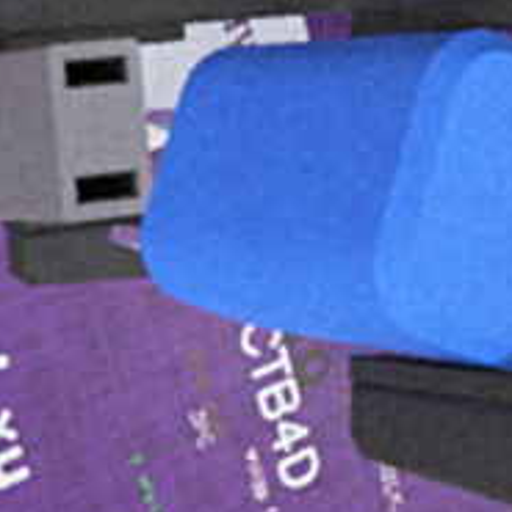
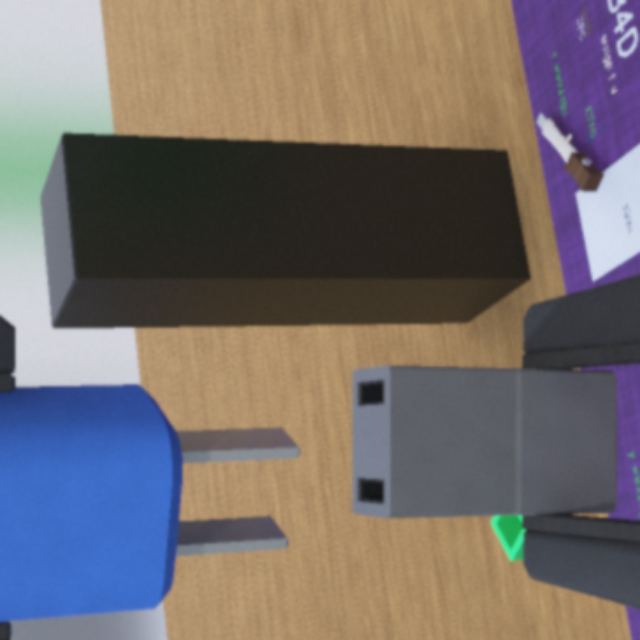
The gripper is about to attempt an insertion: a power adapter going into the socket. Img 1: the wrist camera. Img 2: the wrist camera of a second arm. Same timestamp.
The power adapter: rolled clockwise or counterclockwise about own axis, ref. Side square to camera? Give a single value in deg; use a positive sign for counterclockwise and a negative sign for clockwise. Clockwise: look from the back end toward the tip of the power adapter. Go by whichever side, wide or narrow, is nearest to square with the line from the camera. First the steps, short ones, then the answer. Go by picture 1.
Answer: Across its tip, its midline runs from (132, 248) to (170, 118)
Square to the camera, that would run from (147, 251) to (155, 114)
So it's rolled about 15° clockwise
Answer: -15
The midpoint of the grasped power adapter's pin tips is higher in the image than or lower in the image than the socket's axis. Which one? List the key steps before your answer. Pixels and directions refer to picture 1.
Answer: Tip at (151, 183), socket at (101, 129)
Gap along the axis ≈ 11.2 mm
Pushed straight in, it lands at (97, 183)
Its miss has a component of 54.3 px down in the image
Scale that way ≈ 9.14 px/mm
Offset = 54.3 / 9.14 = 5.9 mm
Answer: lower
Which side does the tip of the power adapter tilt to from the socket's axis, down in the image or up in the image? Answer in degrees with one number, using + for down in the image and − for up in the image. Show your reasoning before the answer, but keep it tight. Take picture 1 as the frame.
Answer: Tip at (151, 183)
50 mm back along its center line: (483, 201)
If it were straight, that would be at (481, 178)
The difference has a component of 22.6 px down in the image
At about 12.58 px/mm, that's 22.6 / 12.58 = 1.8 mm
Its back end leans asin(1.8 / 50) = 2° that way, so its tip points up in the image
Answer: -2
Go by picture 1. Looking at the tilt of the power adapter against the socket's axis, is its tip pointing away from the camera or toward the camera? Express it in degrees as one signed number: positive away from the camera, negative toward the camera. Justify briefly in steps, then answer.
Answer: If it were straight, the power adapter would be seen about 31° from end-on
It's seen about 31° from end-on
Its back end leans 31 - 31 = 0°
Answer: 0
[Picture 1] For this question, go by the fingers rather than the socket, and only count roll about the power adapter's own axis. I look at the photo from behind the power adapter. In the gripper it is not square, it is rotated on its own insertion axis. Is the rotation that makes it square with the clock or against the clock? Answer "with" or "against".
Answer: against
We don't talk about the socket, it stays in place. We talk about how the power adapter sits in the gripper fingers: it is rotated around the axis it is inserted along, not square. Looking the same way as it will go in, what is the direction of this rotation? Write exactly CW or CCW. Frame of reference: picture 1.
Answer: CW
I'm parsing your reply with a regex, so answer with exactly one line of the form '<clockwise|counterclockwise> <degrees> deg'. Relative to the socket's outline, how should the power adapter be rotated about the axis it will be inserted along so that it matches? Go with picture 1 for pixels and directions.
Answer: counterclockwise 24 deg
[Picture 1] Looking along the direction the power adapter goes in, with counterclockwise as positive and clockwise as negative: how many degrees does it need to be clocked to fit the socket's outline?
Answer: 24°
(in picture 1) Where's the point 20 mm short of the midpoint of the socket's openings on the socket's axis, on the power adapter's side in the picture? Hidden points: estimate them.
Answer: (202, 122)
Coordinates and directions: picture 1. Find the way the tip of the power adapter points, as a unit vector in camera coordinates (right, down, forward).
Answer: [-0.41, -0.03, 0.91]
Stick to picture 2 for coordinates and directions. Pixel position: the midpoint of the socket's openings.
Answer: (370, 441)
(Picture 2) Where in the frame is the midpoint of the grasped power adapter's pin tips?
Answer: (286, 487)
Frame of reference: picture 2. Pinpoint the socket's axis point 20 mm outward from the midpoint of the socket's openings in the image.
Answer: (223, 441)
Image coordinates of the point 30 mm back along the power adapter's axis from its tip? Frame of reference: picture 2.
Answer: (52, 500)
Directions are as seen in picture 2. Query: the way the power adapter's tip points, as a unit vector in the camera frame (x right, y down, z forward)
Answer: [0.95, -0.04, 0.32]
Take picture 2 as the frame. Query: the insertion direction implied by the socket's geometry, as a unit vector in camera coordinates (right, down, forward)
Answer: [0.95, 0.00, 0.32]
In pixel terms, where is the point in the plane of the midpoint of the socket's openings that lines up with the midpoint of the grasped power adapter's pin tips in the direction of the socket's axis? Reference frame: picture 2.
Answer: (366, 486)
